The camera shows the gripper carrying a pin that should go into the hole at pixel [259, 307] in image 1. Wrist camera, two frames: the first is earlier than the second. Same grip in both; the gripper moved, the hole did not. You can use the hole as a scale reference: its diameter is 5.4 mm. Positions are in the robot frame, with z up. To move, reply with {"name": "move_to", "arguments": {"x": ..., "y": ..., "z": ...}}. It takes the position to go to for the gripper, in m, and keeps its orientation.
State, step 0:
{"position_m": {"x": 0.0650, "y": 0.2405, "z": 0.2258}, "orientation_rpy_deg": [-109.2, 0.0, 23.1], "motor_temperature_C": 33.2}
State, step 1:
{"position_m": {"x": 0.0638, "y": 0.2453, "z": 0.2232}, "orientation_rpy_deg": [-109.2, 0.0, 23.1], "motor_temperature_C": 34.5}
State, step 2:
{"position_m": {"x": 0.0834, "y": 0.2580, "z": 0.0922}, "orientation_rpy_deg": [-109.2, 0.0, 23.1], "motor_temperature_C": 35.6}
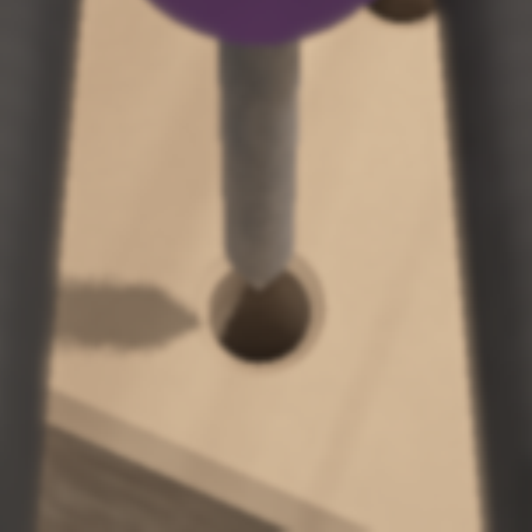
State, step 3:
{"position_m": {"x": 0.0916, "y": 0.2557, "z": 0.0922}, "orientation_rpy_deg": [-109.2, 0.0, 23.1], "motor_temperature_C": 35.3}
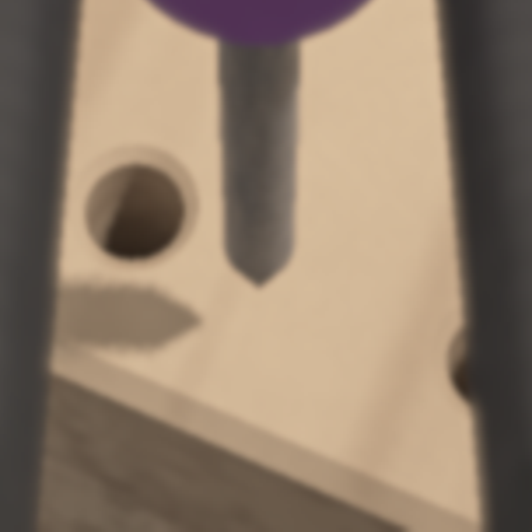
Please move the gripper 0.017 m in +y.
{"name": "move_to", "arguments": {"x": 0.0916, "y": 0.2727, "z": 0.0922}}
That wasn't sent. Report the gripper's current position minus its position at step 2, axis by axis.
{"x": 0.0082, "y": -0.0023, "z": 0.0000}
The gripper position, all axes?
{"x": 0.0916, "y": 0.2557, "z": 0.0922}
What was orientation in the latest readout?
[-109.2, 0.0, 23.1]
